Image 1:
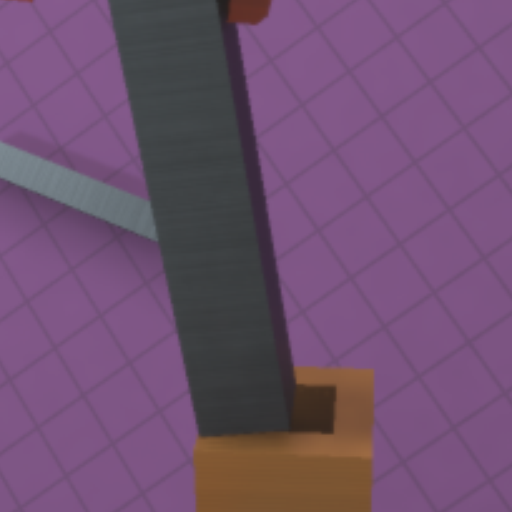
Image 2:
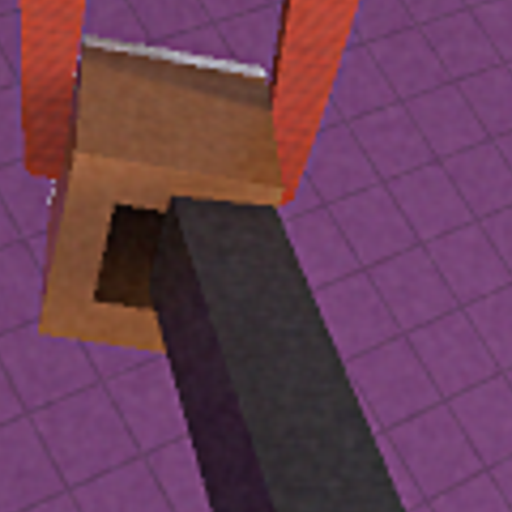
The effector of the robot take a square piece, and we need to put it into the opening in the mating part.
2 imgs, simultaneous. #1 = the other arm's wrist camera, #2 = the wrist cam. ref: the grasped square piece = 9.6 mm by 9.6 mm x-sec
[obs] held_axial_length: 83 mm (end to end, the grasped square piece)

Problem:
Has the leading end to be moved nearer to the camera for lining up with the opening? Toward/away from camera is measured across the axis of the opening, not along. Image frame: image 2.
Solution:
No
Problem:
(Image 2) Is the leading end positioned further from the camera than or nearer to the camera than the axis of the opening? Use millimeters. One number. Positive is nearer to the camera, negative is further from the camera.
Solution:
1.9
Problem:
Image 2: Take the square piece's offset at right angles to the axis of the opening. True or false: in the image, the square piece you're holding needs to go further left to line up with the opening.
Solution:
True
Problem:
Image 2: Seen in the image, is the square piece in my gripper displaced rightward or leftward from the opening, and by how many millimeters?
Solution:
Rightward, 4.7 mm
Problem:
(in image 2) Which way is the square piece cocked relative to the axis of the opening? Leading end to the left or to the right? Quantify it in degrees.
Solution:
8 deg left
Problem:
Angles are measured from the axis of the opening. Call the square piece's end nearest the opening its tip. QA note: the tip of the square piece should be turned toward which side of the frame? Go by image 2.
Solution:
Right
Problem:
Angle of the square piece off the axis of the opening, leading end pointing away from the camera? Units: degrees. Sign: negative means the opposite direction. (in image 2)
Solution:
-2
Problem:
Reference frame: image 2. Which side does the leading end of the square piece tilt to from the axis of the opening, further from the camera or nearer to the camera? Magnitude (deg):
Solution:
2 deg nearer
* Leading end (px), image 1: (249, 411)
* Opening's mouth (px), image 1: (289, 407)
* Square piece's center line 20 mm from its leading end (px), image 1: (218, 241)
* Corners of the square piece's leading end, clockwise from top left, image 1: (212, 392), (296, 384), (290, 431), (199, 439)
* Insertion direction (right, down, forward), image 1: [0.00, 0.91, 0.40]
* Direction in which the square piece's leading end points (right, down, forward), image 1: [0.15, 0.91, 0.39]
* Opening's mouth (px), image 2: (159, 261)
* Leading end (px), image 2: (211, 246)
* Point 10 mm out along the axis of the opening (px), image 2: (160, 318)
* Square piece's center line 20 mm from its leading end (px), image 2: (255, 371)
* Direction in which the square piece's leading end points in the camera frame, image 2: [-0.26, -0.42, 0.87]
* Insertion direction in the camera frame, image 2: [-0.12, -0.40, 0.91]
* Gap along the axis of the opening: 1.1 mm
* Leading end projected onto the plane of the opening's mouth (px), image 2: (210, 240)
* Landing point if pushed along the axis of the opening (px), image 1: (249, 420)
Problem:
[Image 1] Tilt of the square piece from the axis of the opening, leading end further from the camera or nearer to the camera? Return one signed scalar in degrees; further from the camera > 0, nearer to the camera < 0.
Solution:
-1
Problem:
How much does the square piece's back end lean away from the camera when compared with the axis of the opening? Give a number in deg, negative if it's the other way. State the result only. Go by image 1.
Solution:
1
